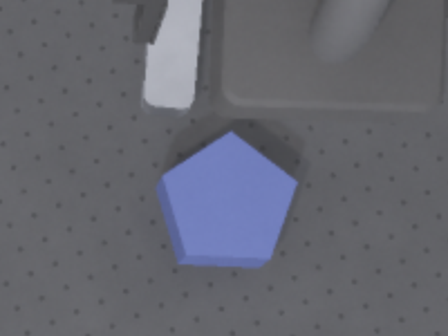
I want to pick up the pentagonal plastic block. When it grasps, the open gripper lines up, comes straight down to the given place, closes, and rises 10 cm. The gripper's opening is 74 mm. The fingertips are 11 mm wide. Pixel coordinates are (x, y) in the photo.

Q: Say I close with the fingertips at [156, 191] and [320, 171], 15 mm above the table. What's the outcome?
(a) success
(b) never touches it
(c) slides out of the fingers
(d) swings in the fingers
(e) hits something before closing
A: a
